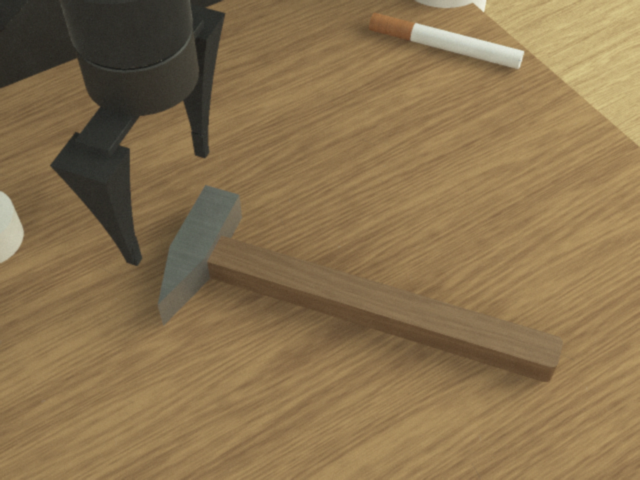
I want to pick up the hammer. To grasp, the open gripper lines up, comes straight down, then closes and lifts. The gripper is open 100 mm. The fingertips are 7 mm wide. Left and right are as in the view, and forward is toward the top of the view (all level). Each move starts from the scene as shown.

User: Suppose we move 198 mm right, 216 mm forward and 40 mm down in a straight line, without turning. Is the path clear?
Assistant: No

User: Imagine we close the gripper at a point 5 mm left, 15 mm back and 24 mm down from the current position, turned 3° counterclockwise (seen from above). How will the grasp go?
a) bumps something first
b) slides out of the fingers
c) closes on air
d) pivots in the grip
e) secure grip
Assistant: c

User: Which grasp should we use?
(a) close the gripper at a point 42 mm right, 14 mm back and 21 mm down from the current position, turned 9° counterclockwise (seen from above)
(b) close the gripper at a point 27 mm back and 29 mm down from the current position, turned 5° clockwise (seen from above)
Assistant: (a)
